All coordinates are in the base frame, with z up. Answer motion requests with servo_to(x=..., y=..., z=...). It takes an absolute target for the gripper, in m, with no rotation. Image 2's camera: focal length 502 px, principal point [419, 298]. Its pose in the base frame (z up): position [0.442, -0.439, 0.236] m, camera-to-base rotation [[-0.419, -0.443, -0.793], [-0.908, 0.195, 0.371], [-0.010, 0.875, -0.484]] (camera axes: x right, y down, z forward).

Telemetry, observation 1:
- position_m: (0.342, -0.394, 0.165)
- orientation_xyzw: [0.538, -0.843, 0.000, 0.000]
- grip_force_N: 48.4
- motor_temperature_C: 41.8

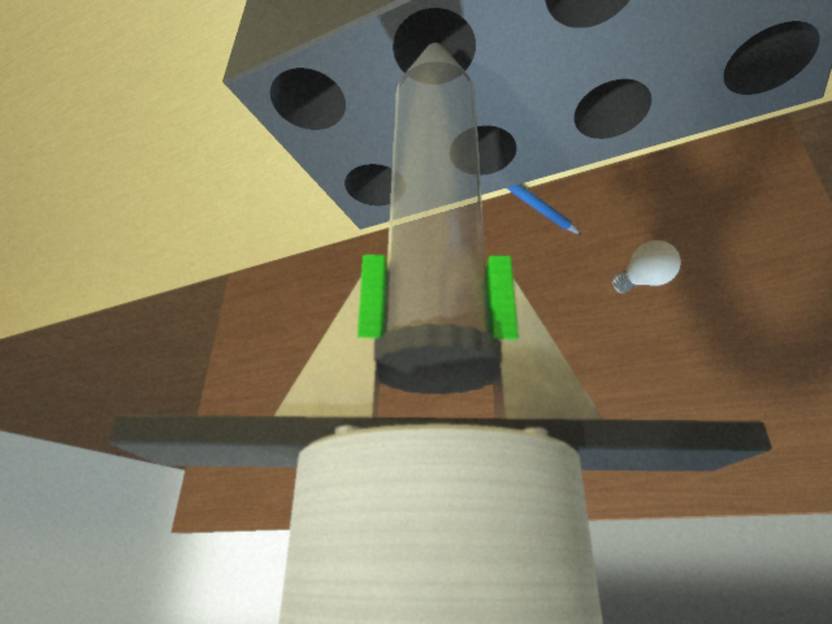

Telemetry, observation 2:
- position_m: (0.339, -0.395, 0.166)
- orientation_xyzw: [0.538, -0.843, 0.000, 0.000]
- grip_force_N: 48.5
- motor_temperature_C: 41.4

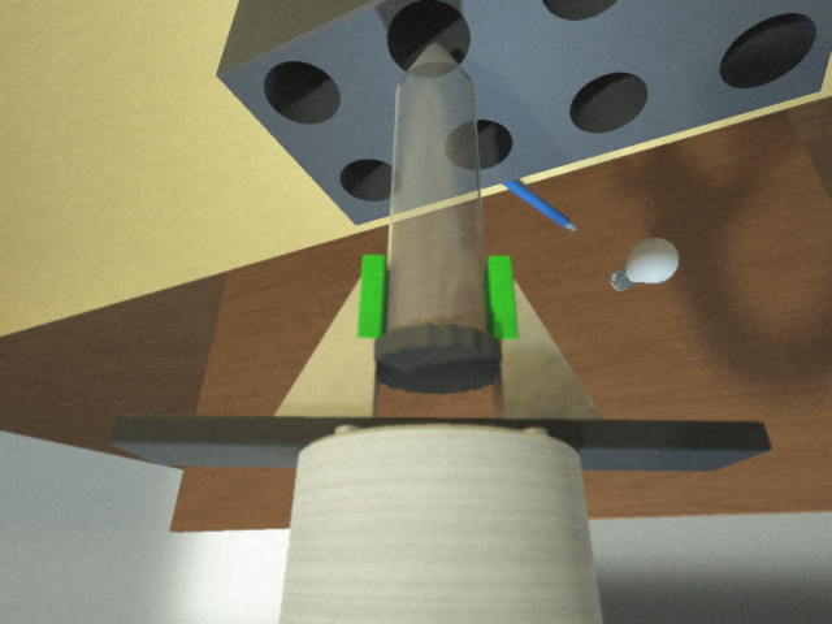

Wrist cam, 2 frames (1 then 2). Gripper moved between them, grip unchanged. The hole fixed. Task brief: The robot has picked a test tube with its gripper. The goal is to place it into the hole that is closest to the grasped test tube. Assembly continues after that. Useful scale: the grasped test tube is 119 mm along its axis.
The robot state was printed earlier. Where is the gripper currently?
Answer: (0.339, -0.395, 0.166)

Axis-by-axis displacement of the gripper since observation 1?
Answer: (-0.003, -0.001, 0.001)
